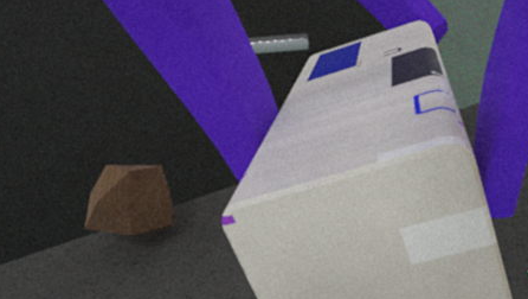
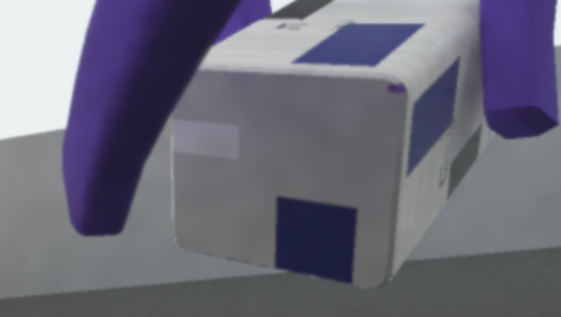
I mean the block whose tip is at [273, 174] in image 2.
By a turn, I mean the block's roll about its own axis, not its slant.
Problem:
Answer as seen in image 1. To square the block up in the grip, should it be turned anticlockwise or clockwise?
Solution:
clockwise
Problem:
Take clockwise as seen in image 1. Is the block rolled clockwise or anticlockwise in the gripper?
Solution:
anticlockwise
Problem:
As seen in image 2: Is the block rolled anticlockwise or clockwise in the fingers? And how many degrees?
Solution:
14° clockwise
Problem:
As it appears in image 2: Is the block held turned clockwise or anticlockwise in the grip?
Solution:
clockwise
